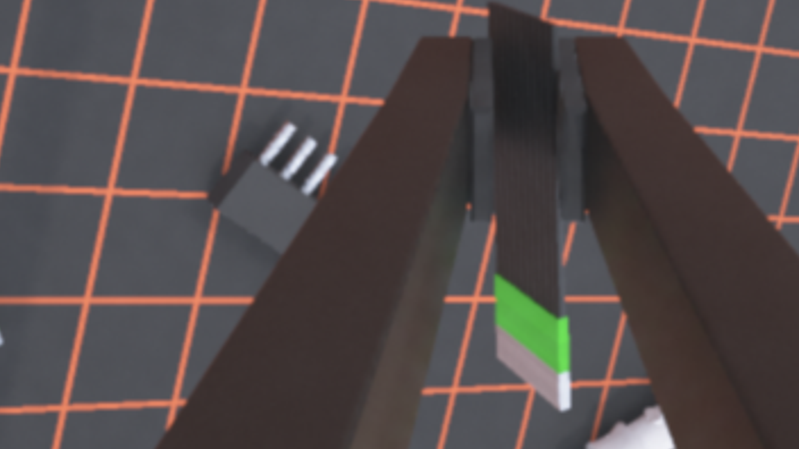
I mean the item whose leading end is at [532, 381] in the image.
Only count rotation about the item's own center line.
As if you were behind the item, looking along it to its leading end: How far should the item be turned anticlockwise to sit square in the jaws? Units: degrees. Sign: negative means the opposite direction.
-29
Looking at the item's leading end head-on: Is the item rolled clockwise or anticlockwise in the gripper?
clockwise
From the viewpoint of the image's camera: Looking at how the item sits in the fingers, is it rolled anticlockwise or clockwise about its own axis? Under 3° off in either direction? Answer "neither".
anticlockwise
